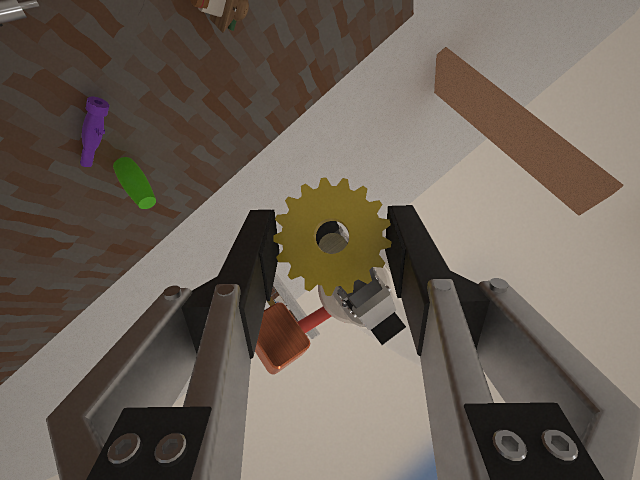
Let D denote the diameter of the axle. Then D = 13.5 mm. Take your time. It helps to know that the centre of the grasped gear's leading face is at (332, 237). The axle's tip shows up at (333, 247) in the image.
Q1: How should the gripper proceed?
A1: Tilt the grasped gear's tail end 2.7 degrees toward the top of the picture, pivoting on its leading end. Shift the grasped gear 3.2 mm toward the bottom of the picture. Then slide it straight on.
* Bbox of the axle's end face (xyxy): [318, 232, 347, 261]
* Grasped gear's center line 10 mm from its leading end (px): (331, 236)
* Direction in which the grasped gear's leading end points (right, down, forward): [0.07, 0.05, 1.00]
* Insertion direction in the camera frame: [0.04, 0.09, 0.99]
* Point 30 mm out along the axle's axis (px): (333, 241)
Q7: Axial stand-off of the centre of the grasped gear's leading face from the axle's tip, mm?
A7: Can't tell exactly when looking along the axis: probably 11 to 28 mm. A side view would settle it.
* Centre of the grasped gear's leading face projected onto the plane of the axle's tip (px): (332, 240)
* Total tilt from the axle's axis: 3.3 degrees
